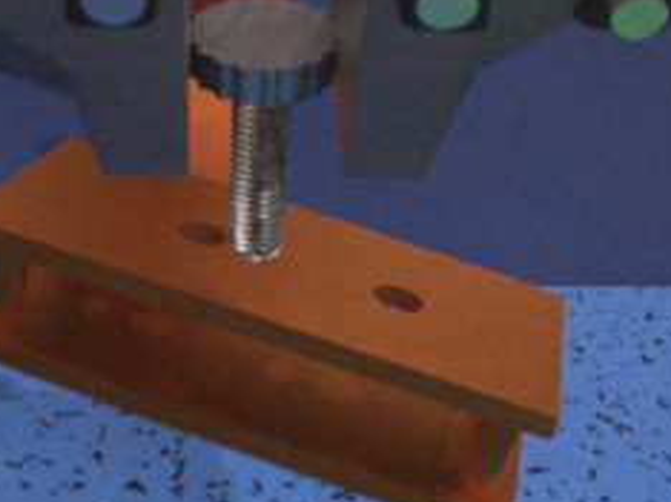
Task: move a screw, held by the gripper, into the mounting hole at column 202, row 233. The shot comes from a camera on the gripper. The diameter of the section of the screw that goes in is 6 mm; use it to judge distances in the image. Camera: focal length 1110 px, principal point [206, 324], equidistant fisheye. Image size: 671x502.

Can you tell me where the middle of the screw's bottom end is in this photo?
[255, 243]

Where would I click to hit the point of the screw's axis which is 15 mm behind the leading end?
[259, 131]

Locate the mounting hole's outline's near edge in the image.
[198, 243]

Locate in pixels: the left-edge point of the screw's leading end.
[229, 240]

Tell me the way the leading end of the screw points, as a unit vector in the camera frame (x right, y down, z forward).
[0.00, 0.71, 0.71]

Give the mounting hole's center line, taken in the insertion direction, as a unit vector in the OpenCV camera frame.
[-0.20, 0.85, 0.49]

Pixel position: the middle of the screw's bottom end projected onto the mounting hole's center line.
[217, 163]

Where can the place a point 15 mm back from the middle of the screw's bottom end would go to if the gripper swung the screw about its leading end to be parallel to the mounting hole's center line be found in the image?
[287, 116]

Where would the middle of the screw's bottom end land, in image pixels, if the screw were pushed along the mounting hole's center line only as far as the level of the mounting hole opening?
[236, 322]

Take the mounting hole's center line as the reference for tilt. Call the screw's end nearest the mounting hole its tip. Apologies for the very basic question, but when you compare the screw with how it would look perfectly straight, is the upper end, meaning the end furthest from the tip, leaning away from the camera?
No

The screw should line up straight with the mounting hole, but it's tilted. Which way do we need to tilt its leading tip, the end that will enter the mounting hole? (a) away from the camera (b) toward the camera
b

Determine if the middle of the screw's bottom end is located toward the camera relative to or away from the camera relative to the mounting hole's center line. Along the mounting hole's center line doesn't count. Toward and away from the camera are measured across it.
Toward

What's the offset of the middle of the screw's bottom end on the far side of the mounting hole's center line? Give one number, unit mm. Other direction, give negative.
-21.4

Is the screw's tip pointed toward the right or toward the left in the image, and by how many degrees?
Toward the right, 9°

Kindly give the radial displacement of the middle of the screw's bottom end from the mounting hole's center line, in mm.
22.4
